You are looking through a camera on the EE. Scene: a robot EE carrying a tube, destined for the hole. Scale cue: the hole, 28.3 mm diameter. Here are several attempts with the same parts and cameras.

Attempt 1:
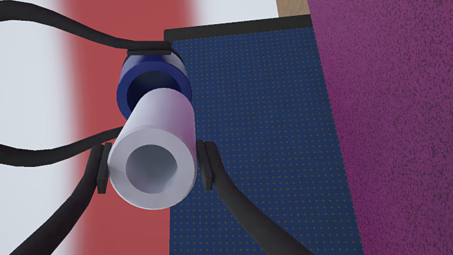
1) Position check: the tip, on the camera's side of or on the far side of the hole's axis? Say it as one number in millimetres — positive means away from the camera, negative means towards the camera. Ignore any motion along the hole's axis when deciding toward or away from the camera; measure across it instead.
0.8
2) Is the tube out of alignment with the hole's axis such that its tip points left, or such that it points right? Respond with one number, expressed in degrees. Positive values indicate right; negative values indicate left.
5
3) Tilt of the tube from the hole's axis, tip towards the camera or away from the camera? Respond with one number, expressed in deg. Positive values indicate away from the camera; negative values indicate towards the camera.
9
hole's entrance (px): (154,97)

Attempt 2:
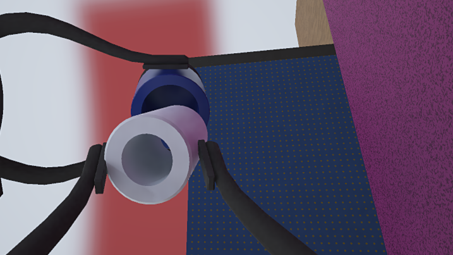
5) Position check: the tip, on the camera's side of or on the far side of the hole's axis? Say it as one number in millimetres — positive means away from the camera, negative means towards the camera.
5.4
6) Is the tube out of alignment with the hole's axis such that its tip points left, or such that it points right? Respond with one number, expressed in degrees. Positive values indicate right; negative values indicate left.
10
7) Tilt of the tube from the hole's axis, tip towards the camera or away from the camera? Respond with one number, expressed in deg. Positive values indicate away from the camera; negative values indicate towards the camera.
16
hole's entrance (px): (170,112)

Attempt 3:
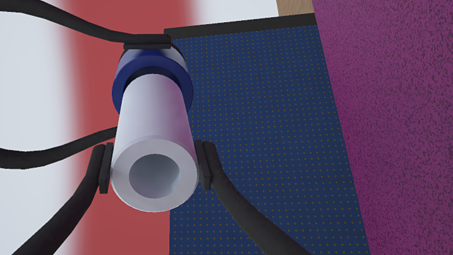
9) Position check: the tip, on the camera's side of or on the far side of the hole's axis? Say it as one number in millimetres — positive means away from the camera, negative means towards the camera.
0.0
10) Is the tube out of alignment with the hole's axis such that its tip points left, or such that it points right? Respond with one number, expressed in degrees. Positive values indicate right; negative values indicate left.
0
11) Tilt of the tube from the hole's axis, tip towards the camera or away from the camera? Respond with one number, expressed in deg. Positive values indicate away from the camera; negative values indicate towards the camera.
0
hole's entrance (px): (152,94)

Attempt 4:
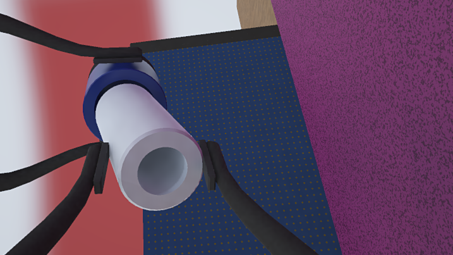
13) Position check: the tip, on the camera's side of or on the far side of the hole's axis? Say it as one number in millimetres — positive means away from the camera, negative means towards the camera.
0.0
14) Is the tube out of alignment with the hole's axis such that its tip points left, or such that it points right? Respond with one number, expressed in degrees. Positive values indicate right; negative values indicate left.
-9
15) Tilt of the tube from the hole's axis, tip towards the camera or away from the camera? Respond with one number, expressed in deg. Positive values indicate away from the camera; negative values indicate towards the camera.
3
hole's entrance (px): (125,109)

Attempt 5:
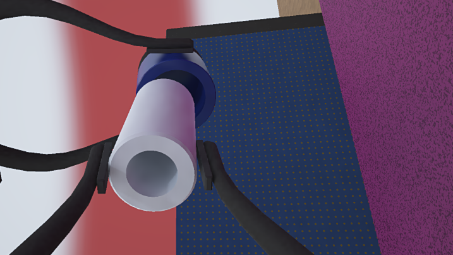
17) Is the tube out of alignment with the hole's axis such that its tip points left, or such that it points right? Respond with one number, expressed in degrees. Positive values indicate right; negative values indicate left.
5
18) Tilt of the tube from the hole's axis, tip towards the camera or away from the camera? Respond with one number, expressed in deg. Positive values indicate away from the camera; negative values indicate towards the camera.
4
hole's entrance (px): (176,98)
